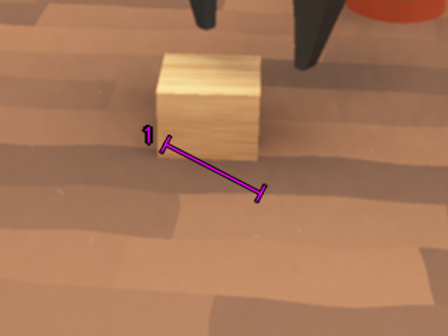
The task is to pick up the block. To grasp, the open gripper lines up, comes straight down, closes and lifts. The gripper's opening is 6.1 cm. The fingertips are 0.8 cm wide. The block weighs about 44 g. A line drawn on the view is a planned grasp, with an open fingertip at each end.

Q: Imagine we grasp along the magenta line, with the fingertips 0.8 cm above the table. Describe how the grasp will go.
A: A finger hits the block on the way in.
